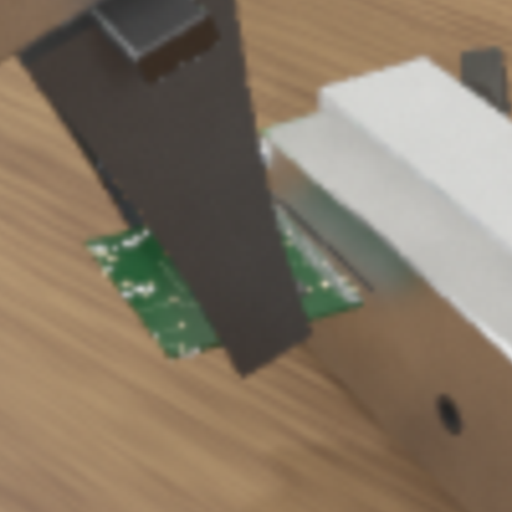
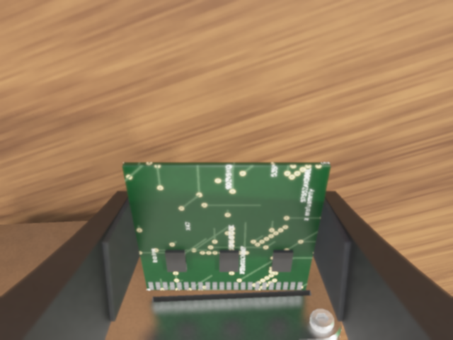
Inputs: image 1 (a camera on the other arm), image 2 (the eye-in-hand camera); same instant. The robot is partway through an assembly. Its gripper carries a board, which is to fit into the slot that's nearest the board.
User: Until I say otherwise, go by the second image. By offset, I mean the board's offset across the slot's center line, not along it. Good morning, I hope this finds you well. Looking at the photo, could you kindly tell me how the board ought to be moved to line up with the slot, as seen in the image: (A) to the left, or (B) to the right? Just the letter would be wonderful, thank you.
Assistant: B
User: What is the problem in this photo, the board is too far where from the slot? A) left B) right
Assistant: A
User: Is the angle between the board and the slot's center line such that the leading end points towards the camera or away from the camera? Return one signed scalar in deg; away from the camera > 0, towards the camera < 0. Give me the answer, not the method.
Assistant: 3
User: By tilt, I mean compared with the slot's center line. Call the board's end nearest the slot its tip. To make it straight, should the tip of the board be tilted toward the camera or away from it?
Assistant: The tip should be tilted 3° toward the camera.
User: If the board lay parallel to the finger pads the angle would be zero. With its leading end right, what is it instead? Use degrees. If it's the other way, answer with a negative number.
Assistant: 0
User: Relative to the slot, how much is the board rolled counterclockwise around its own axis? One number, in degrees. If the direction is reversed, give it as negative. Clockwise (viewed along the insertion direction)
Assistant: -1
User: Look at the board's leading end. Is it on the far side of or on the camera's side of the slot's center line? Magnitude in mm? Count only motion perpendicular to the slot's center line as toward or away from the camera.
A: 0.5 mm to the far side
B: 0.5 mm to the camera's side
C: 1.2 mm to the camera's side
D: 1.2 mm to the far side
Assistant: D
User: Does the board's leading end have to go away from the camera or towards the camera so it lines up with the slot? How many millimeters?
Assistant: Towards, 1.2 mm
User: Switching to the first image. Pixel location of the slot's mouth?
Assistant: (319, 238)
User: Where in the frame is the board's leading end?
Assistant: (314, 248)
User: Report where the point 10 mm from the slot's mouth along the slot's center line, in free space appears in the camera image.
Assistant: (280, 251)
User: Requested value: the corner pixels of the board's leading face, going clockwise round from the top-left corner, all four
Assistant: (268, 196), (364, 299), (363, 305), (268, 202)
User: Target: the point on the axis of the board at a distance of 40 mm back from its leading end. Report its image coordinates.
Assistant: (151, 291)
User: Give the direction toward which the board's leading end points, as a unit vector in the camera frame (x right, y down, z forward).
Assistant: [0.88, -0.28, 0.39]
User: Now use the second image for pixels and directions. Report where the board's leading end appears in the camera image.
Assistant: (226, 288)
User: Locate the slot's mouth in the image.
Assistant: (231, 296)
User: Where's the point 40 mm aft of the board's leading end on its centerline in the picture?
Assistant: (226, 185)
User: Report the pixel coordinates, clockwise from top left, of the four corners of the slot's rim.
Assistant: (152, 296), (310, 289), (311, 295), (151, 302)
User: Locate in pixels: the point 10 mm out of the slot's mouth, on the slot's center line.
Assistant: (230, 273)
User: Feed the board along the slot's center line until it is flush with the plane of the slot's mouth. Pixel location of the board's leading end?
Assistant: (226, 292)
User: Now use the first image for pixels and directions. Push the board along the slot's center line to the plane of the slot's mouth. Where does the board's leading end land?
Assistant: (322, 246)
